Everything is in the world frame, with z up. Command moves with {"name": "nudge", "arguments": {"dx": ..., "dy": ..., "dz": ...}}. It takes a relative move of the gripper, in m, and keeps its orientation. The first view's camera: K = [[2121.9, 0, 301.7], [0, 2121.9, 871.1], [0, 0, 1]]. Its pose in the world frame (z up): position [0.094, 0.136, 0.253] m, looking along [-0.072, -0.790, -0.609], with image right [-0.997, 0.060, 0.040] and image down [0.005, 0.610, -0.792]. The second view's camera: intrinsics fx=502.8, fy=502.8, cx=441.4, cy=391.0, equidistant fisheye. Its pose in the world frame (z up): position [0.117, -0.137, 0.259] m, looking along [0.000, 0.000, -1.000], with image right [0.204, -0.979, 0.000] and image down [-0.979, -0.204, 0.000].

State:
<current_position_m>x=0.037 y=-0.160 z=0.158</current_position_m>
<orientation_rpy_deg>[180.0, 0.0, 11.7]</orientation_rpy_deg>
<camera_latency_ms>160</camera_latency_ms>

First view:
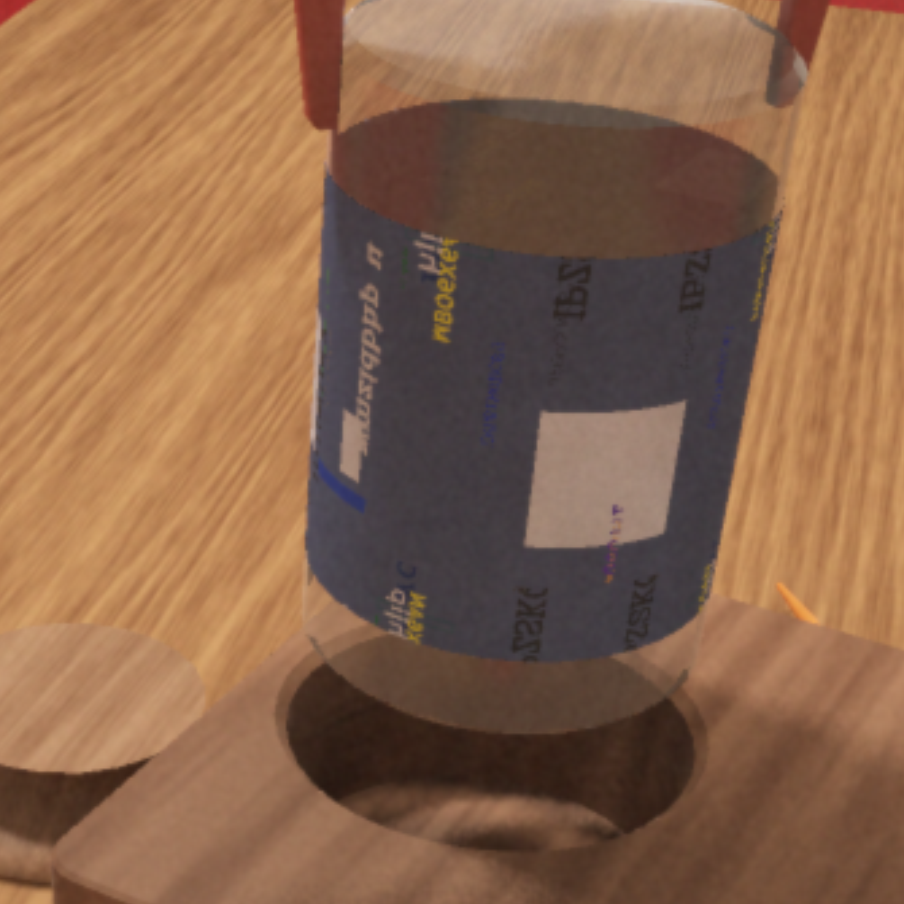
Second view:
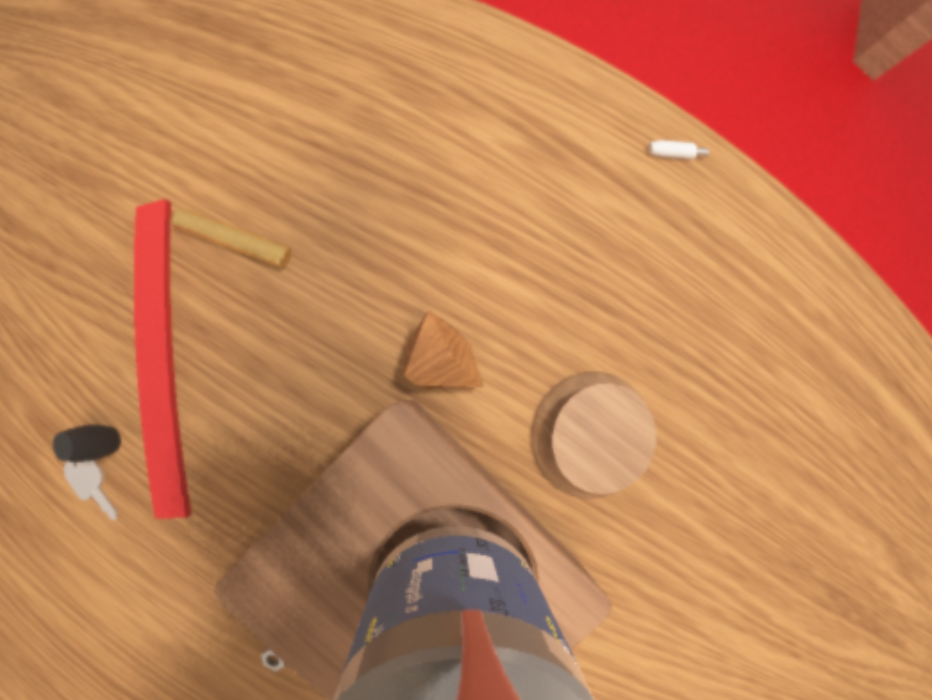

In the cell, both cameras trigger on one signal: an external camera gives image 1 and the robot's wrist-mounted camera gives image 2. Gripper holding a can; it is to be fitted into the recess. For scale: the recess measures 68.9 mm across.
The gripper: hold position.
{"name": "nudge", "arguments": {"dx": 0.000, "dy": 0.000, "dz": 0.000}}
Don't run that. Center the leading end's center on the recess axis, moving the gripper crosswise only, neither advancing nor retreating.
{"name": "nudge", "arguments": {"dx": 0.000, "dy": 0.000, "dz": 0.000}}
